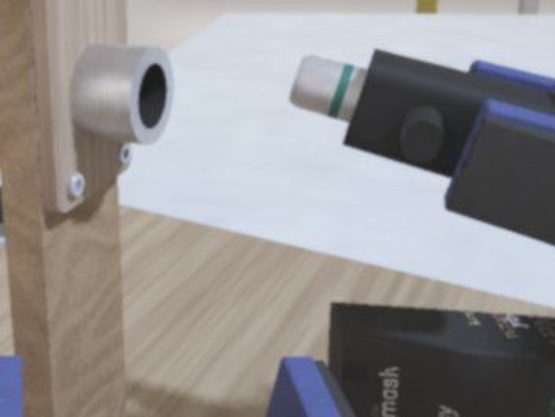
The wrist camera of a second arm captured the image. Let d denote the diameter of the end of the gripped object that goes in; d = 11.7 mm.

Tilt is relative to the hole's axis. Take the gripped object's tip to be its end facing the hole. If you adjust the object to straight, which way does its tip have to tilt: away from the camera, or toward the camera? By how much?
Away from the camera, 11 degrees
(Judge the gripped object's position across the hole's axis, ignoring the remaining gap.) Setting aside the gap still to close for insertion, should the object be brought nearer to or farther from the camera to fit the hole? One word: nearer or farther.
nearer
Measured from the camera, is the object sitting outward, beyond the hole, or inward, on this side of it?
Outward
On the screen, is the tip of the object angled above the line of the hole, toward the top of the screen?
Yes
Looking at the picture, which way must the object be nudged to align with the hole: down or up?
Down
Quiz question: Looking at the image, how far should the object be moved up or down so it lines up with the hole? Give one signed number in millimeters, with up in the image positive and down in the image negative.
-6 mm
